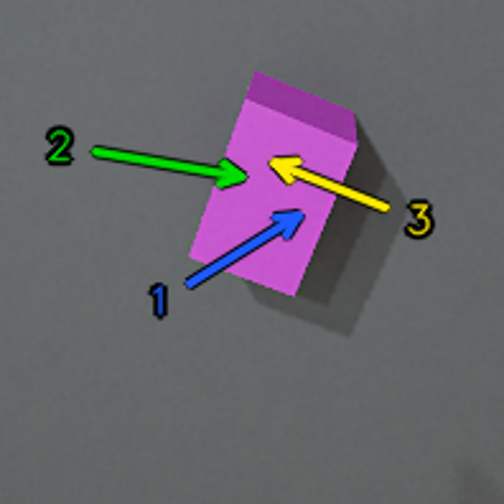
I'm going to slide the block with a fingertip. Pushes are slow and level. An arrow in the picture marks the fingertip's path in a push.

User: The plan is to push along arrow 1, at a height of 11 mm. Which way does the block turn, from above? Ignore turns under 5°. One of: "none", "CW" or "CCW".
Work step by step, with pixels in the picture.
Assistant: The push goes from [189, 283] to [298, 215].
In the picture, it goes mostly right.
The center of mass is at [274, 181]. Projected to the push's height, it's at [275, 172].
The push's line passes below the center of mass.
Pushing right, below the center of mass, turns it counterclockwise.
Answer: CCW
